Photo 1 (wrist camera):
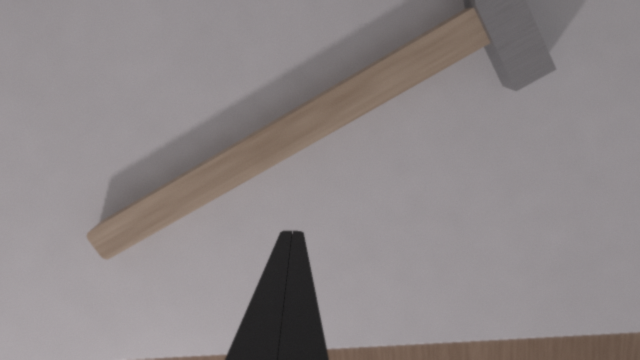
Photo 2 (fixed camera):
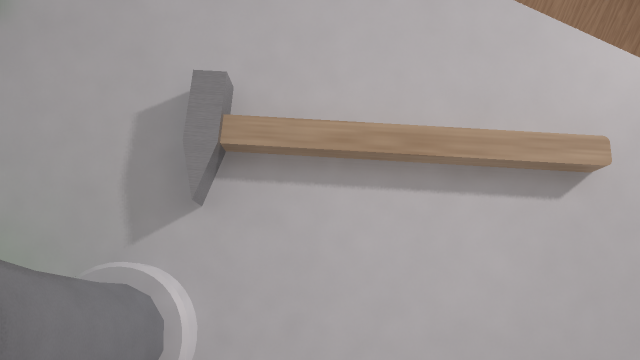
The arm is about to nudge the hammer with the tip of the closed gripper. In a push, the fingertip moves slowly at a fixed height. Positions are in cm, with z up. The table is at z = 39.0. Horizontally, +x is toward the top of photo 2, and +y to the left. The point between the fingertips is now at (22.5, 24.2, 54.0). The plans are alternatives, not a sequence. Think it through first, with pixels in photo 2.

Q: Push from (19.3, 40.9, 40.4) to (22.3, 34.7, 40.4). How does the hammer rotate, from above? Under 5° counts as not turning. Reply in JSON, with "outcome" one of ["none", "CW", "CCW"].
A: Center of mass: (240, 129)
Path: (133, 174) to (230, 131)
The line of the push goes through the center of mass.
That leaves almost no lever to turn it.
Answer: {"outcome": "none"}

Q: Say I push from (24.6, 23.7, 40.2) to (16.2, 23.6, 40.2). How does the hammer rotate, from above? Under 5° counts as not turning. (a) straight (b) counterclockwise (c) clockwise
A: Center of mass: (240, 129)
Path: (393, 100) to (400, 222)
Looking along the push, its line passes 10.4 cm left of the center of mass.
Pushing on the left turns it clockwise.
Answer: c

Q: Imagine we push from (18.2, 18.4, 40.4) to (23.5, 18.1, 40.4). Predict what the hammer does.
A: Center of mass: (240, 129)
Path: (480, 190) to (477, 114)
Looking along the push, its line passes 16.0 cm right of the center of mass.
Pushing on the right turns it counterclockwise.
Answer: It slides, and turns counterclockwise by about 10° (seen from above).

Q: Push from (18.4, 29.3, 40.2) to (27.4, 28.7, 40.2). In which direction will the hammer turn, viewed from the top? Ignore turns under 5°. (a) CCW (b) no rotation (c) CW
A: Center of mass: (240, 129)
Path: (311, 188) to (320, 63)
Looking along the push, its line passes 5.1 cm right of the center of mass.
Pushing on the right turns it counterclockwise.
Answer: a

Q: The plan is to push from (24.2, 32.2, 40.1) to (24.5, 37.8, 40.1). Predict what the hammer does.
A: Center of mass: (240, 129)
Path: (268, 106) to (187, 102)
Looking along the push, its line passes 1.7 cm right of the center of mass.
Pushing on the right turns it counterclockwise.
Answer: It slides, and turns counterclockwise by about 25° (seen from above).
